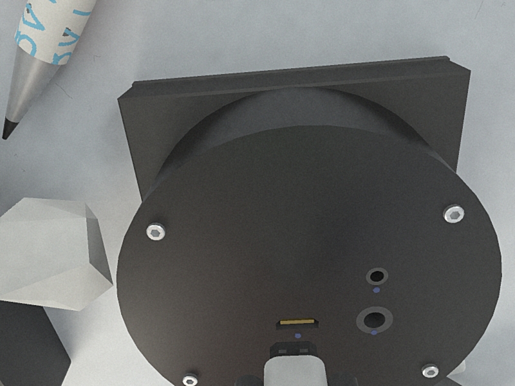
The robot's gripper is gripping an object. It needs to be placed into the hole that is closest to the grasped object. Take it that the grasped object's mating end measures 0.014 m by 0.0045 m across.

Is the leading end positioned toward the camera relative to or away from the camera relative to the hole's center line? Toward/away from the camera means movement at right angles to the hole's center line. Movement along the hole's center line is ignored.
Toward

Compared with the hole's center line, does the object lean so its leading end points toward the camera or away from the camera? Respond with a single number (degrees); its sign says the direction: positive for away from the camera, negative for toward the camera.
7.4

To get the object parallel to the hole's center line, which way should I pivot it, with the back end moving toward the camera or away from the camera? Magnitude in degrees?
Away, 7.4°
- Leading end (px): (292, 347)
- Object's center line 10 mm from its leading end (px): (294, 371)
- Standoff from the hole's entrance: 13.6 mm
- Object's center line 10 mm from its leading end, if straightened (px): (294, 375)
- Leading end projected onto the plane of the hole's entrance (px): (290, 314)
